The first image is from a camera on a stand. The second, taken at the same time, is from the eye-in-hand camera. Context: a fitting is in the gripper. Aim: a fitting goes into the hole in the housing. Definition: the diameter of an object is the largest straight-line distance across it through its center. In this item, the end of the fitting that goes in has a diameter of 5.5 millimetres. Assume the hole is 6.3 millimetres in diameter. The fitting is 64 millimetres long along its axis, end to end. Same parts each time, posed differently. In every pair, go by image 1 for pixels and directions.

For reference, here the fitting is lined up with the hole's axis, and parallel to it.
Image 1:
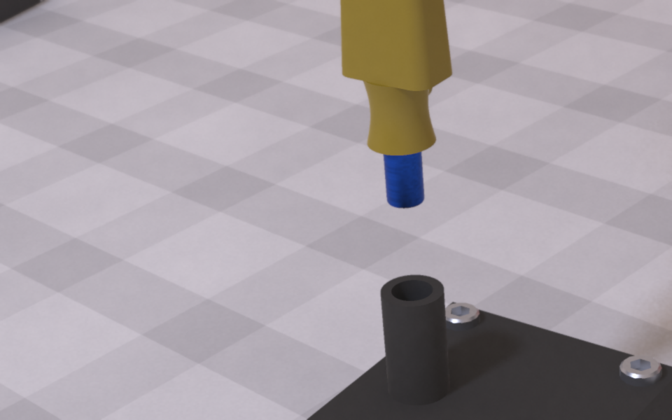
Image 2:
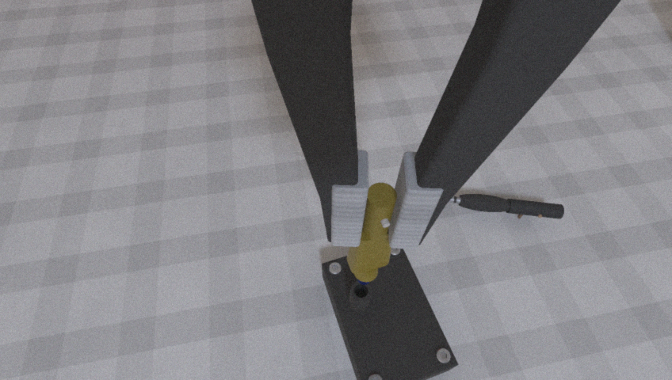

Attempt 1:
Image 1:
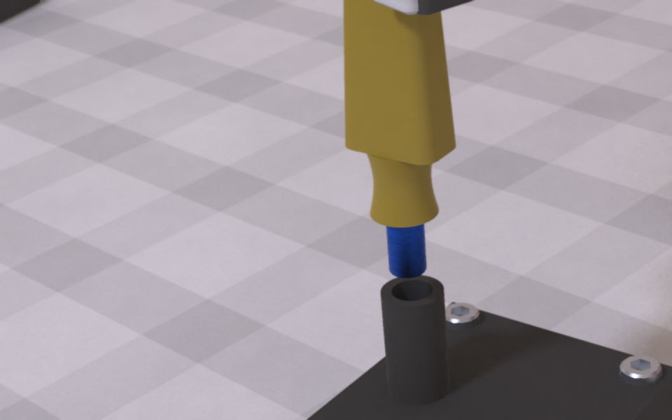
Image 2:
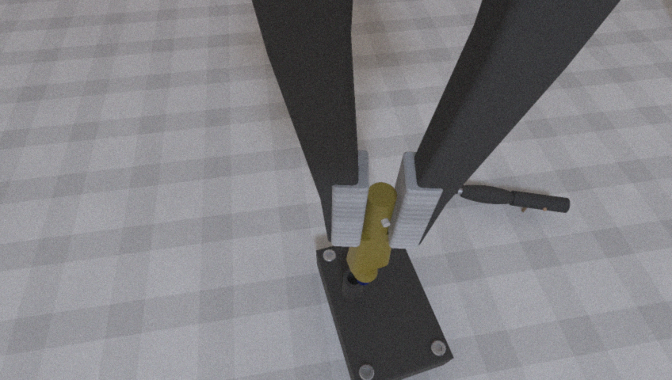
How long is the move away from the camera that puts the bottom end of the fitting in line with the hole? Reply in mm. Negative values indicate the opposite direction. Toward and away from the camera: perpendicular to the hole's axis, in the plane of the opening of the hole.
4
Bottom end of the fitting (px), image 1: (407, 269)
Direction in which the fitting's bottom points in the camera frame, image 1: [0.08, 0.89, 0.45]
